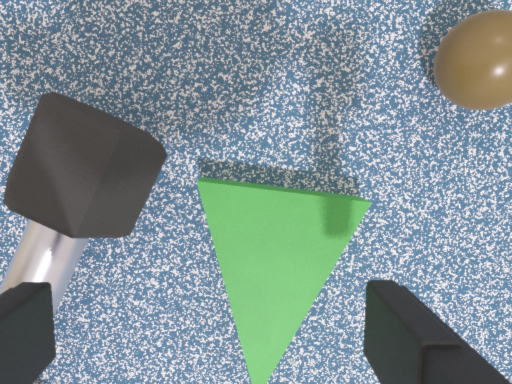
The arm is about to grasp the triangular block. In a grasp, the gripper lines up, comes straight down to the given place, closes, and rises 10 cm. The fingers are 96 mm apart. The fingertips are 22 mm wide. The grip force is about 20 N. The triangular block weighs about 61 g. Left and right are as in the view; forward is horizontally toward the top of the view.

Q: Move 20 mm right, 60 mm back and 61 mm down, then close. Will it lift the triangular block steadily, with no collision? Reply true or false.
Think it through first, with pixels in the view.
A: Open fingertips: (166, 378) and (361, 375)
Their height above the table: 8 mm
Way in: clear.
The fingers overlap it by 11 mm from their tips.
Width at the pads: 11 mm
Once gripped, the pads press on it about 20° from head-on.
Weight: about 61 g
Center of mass: (273, 258), 57 mm horizontally from the middle of where it's gripped
The pads can hold that.
Answer: true

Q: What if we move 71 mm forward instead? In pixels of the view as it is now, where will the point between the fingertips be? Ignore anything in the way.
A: (207, 83)

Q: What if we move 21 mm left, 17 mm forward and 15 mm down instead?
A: (153, 252)

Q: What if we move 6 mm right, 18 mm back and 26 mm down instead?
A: (234, 330)

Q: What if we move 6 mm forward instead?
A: (211, 299)

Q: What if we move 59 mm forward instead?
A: (208, 126)

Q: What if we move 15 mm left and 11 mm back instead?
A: (164, 352)

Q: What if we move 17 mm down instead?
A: (215, 296)

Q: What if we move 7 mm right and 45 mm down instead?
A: (235, 270)
